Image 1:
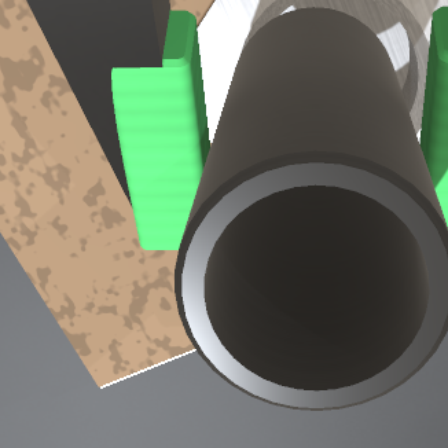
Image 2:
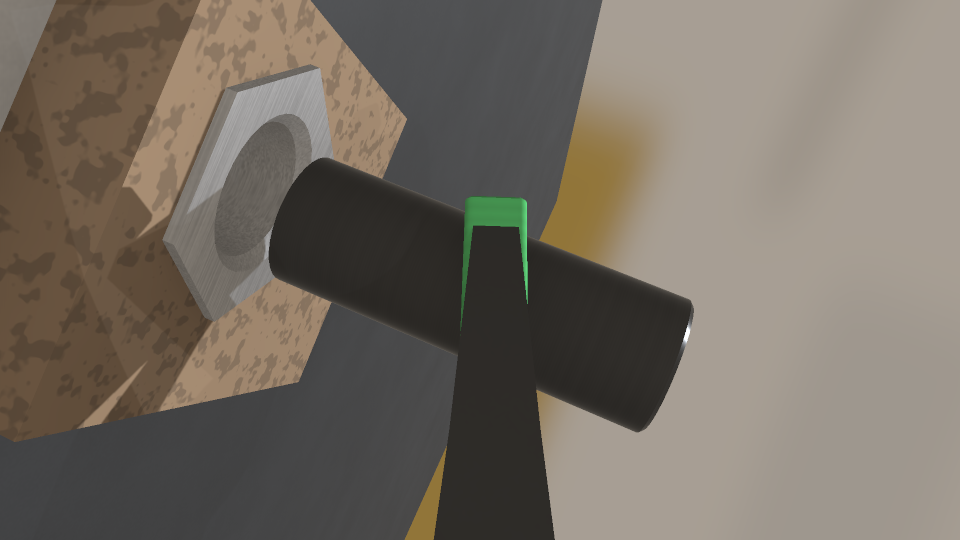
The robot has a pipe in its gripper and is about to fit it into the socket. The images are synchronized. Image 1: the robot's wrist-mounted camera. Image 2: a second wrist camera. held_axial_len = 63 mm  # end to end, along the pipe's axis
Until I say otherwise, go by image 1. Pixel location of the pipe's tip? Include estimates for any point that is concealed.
[314, 93]
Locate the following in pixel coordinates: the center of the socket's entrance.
[335, 83]
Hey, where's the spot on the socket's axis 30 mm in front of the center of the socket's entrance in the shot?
[341, 146]
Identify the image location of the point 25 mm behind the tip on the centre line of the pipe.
[314, 149]
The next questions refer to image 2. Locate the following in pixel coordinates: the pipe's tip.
[306, 219]
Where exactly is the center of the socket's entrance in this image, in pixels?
[267, 194]
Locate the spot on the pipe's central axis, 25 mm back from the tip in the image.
[442, 275]
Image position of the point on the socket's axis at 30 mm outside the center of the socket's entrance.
[433, 261]
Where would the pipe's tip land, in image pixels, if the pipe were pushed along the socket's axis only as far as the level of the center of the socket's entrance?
[270, 205]
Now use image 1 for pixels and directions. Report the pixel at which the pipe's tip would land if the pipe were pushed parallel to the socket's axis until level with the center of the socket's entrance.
[314, 82]
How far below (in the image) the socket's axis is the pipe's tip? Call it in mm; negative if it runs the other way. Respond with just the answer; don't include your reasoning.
-0.2
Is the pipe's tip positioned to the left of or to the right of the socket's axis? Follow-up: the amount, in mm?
3.0 mm left
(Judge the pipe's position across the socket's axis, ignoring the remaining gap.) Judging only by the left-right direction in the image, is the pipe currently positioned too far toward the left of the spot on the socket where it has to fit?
Yes
